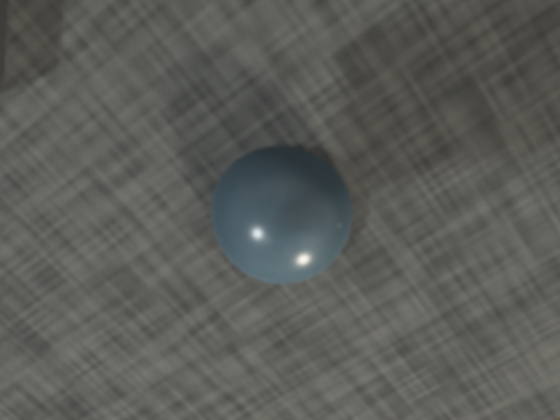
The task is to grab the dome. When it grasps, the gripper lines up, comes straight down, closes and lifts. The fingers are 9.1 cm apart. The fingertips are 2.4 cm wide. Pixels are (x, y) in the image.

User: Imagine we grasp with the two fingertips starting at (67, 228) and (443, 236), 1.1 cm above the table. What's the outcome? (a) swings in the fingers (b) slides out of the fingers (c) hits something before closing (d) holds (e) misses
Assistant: b
